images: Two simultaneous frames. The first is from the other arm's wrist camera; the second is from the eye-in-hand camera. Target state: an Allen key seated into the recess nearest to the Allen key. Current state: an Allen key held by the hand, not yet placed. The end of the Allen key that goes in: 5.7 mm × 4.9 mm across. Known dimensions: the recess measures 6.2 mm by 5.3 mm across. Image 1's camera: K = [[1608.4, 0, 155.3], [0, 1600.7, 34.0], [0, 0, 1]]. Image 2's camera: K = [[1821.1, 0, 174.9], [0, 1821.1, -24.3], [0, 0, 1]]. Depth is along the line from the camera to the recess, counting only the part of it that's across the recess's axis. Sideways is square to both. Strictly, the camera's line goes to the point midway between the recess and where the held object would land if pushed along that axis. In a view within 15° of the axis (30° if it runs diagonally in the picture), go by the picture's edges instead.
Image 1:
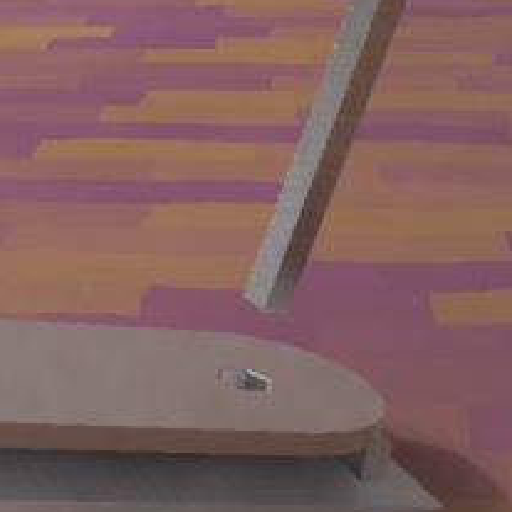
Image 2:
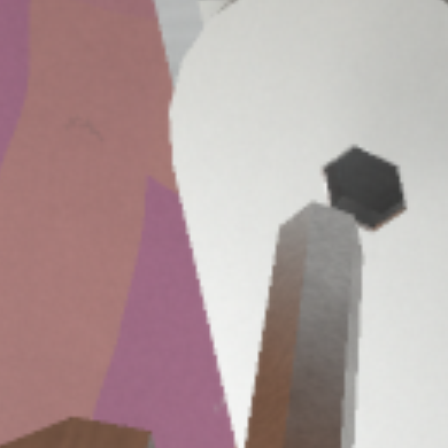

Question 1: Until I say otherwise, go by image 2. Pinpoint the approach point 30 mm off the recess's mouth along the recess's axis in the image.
[203, 416]
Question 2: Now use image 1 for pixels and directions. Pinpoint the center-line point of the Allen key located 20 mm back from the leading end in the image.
[326, 141]
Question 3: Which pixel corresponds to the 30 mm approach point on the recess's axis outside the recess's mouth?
[300, 112]
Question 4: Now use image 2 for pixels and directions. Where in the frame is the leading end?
[321, 239]
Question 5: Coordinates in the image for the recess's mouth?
[363, 188]
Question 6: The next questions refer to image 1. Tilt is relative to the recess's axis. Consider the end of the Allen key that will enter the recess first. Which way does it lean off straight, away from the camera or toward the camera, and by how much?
Away from the camera, 14.0°
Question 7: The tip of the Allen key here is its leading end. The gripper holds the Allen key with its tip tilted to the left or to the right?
The tip is tilted to the left.
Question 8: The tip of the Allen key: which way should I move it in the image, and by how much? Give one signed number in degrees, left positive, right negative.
-7.3°
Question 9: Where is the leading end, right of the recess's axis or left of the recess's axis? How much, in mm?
0.6 mm right
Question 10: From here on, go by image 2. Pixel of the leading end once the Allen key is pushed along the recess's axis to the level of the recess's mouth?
[362, 180]
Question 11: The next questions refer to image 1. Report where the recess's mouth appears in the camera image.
[244, 379]
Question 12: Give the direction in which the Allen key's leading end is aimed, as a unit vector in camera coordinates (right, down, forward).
[-0.28, 0.88, 0.39]
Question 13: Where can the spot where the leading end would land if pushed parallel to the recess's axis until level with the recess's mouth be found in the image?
[249, 379]
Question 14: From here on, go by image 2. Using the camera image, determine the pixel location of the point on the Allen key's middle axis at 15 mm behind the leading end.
[310, 349]
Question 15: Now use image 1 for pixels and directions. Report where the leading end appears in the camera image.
[266, 299]
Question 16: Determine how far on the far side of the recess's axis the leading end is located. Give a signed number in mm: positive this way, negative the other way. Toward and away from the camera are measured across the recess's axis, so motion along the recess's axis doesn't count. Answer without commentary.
0.2
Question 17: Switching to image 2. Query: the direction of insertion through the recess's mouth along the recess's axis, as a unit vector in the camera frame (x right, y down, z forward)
[0.38, -0.31, 0.87]
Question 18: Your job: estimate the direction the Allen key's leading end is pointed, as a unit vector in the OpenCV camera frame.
[0.12, -0.27, 0.95]
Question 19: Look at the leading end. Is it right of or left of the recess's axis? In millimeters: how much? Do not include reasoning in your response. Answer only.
0.4 mm left
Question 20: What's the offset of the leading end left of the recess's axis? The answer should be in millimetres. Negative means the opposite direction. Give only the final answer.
0.4
